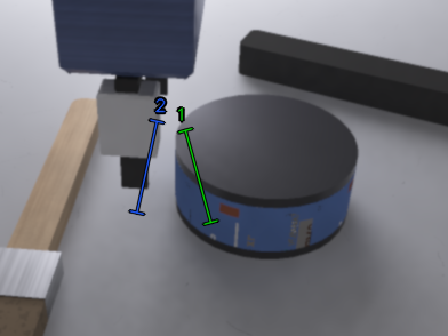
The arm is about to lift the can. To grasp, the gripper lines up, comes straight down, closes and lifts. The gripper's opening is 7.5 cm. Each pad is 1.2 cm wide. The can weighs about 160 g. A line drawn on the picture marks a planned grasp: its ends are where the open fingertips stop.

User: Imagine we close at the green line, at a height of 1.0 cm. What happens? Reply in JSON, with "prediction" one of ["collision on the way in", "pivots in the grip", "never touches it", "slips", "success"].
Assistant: {"prediction": "collision on the way in"}
